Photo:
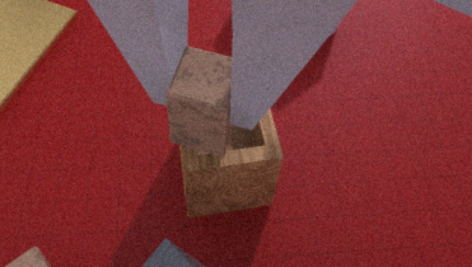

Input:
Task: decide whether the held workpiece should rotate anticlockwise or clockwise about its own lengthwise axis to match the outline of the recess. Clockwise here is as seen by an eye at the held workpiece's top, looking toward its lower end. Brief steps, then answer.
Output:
Across its lower end, its midline runs from (181, 119) to (228, 132)
Matched to the recess, that would run from (180, 129) to (229, 122)
So it's rolled about 26° clockwise
Final answer: anticlockwise
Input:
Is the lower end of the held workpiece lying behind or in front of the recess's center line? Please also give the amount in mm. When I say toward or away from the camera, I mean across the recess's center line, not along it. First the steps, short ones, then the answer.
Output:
Lower end at (205, 126), recess at (225, 119)
Gap along the axis ≈ 3.3 mm
Pushed straight in, it lands at (205, 131)
Its miss has a component of 13.7 px toward the viewer
Scale that way ≈ 3.23 px/mm
Offset = 13.7 / 3.23 = 4.2 mm
Final answer: in front, 4.2 mm
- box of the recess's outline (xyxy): [189, 86, 265, 155]
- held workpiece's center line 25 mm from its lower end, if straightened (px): (205, 75)
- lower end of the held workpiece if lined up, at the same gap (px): (226, 113)
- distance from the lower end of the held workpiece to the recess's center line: 7.2 mm
